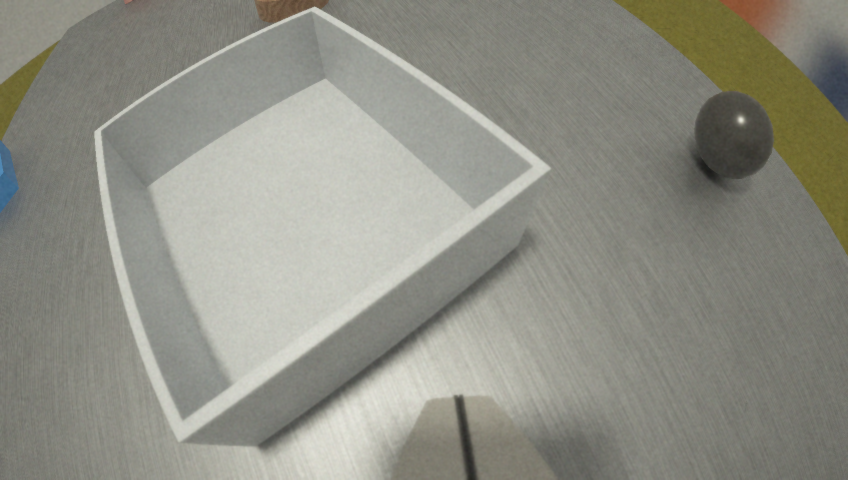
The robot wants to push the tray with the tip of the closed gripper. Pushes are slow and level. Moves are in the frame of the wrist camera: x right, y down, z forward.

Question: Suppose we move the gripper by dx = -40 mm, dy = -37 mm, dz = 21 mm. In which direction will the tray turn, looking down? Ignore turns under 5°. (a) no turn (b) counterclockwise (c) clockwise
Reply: a
